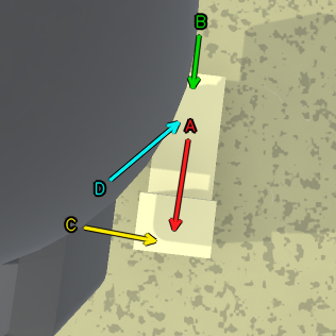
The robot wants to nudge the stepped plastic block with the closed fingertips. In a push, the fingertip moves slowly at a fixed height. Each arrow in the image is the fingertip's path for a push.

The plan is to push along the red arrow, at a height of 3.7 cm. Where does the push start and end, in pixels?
From (188, 140) to (174, 228)

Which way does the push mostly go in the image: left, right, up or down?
down

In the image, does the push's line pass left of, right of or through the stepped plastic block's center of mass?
Through it

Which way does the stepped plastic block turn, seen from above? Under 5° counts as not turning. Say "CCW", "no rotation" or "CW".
no rotation
